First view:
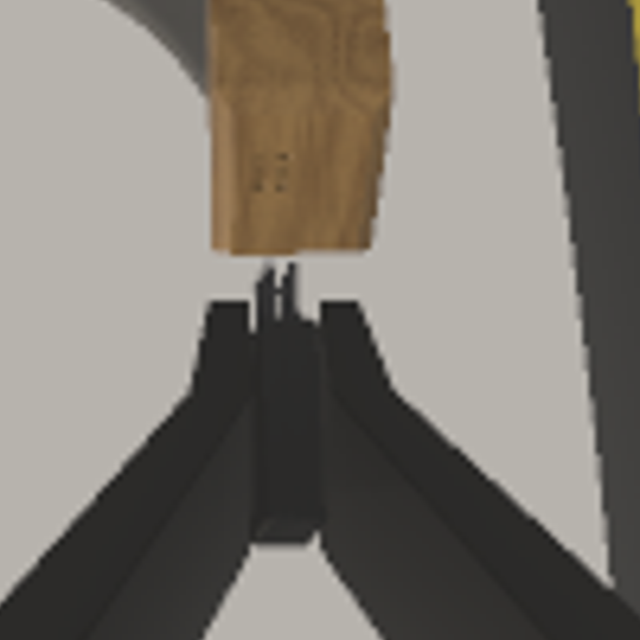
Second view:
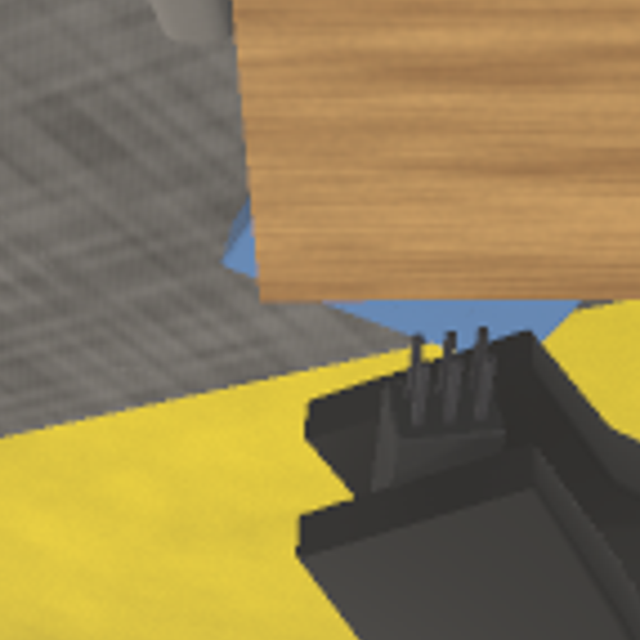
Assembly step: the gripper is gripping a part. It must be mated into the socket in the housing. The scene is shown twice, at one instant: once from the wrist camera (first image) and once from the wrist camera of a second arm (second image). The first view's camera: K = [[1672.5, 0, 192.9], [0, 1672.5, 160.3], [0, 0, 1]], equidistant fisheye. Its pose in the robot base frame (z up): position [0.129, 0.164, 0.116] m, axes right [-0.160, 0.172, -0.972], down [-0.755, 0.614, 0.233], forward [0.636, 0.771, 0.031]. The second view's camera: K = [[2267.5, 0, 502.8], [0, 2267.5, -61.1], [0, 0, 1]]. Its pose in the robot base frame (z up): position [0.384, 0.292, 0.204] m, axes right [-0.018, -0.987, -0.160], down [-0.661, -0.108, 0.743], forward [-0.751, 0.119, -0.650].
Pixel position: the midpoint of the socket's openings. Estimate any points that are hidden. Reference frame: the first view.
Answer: (271, 173)

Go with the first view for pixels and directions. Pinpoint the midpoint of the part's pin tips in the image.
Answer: (274, 274)

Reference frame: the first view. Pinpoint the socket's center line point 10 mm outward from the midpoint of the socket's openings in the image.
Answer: (274, 246)

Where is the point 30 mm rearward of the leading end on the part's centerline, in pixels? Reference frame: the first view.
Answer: (289, 534)

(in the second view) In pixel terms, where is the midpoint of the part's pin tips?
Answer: (454, 347)

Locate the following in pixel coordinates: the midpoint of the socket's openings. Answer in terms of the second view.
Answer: (510, 254)

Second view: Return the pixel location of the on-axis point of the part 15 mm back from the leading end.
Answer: (436, 465)

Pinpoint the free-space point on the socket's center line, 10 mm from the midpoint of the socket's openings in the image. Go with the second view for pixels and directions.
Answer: (509, 343)

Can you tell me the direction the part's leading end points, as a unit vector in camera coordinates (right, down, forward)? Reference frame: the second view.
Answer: [0.11, -0.75, -0.65]

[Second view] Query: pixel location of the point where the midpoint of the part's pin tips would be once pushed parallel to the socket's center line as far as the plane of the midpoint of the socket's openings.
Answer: (453, 252)

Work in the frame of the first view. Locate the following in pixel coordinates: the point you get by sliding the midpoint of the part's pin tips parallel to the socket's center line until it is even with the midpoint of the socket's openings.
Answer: (271, 196)

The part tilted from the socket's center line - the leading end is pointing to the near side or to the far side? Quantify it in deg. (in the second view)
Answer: Near side, 1 degree

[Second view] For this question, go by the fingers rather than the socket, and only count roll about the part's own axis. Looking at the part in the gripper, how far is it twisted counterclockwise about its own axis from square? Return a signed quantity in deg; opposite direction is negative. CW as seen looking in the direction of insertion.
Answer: -11

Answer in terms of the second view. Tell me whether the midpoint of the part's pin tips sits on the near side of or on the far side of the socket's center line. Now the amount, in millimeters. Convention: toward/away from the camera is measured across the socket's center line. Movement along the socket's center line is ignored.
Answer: Far side, 0.2 mm

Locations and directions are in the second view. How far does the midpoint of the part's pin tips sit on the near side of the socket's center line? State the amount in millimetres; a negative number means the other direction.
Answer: -0.2

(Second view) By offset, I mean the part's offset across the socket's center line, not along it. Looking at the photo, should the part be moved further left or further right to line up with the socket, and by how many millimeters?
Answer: Further right, 4.2 mm
